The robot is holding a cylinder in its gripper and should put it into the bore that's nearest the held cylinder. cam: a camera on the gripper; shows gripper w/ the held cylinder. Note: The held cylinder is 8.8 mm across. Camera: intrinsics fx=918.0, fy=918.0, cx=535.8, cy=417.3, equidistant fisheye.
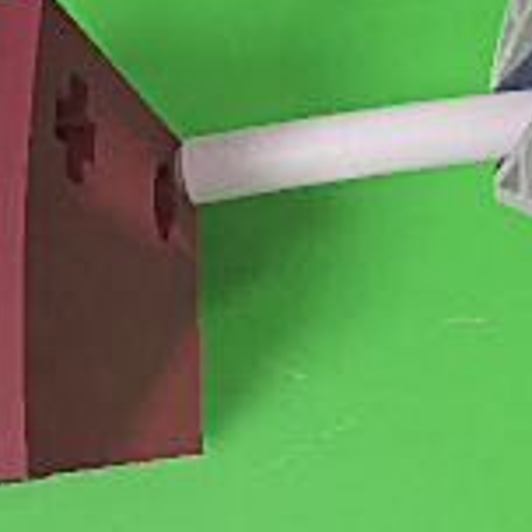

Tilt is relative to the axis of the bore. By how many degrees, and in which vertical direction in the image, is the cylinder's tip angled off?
6° down
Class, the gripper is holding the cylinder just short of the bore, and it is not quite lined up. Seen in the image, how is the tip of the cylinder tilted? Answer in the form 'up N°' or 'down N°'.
down 6°
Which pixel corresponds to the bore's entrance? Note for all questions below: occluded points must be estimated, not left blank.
(165, 202)
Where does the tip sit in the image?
(181, 174)
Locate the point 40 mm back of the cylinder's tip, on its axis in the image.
(477, 128)
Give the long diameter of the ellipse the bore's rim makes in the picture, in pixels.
75 px
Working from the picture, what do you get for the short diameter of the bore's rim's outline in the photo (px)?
21 px
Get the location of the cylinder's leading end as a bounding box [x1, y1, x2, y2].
[174, 152, 187, 195]
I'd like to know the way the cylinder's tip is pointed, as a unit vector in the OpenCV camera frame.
[-0.99, 0.14, -0.09]
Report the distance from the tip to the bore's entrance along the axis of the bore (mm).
2.4 mm
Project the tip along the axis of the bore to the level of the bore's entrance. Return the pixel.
(164, 175)
